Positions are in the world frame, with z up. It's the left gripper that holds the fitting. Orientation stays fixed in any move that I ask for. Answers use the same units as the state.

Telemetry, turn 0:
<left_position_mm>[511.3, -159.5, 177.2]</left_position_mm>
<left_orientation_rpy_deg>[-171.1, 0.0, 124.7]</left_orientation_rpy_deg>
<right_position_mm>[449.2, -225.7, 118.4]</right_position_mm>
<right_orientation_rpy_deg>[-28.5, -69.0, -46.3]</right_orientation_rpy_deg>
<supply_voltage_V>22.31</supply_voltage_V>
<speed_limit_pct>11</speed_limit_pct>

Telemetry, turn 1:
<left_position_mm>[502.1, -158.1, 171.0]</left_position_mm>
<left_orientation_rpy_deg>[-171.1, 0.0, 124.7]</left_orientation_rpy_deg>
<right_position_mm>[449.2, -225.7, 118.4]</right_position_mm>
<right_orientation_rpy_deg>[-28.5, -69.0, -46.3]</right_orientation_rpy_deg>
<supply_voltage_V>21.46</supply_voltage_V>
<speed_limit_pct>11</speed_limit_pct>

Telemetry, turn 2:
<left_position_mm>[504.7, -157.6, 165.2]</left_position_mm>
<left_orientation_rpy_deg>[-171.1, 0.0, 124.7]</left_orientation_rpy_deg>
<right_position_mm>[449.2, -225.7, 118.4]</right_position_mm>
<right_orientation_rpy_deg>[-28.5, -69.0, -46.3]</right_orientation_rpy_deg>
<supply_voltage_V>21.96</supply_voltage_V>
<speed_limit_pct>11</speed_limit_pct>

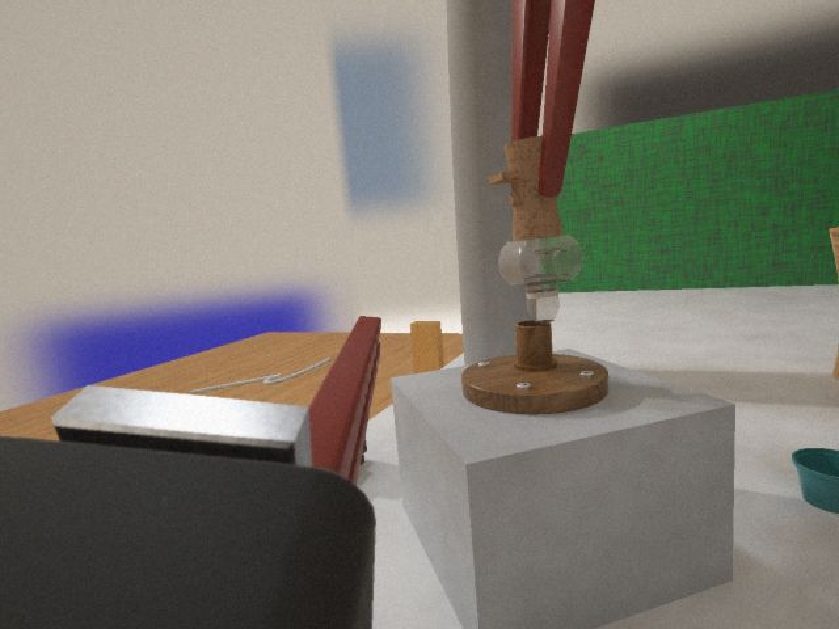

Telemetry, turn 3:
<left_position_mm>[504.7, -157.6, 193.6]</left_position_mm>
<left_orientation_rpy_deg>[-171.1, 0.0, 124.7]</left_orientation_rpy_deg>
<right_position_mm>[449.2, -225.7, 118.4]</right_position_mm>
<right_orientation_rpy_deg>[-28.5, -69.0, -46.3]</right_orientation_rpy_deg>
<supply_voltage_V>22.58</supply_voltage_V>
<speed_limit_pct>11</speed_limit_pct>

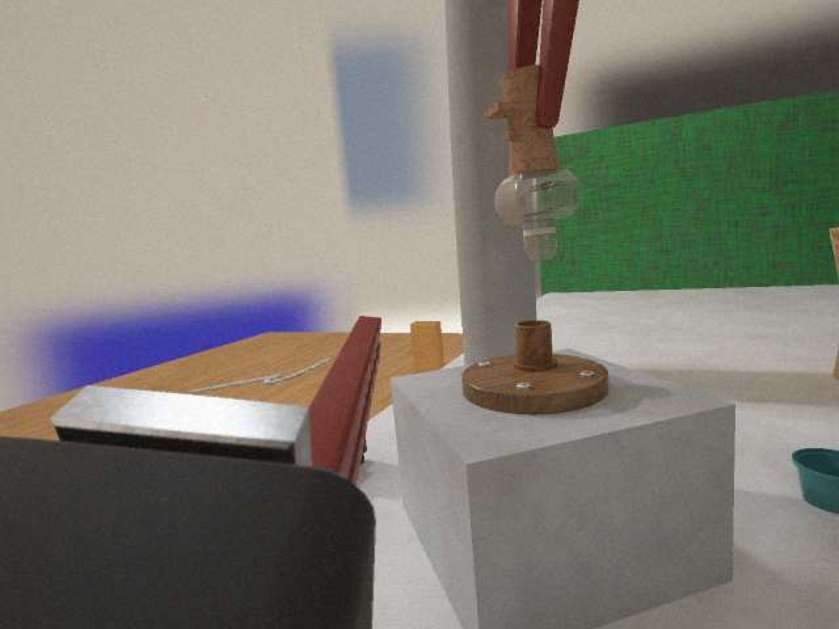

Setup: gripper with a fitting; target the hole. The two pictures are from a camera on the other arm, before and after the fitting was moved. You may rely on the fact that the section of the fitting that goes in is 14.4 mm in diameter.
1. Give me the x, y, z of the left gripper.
[504.7, -157.6, 193.6]
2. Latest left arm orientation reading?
[-171.1, 0.0, 124.7]
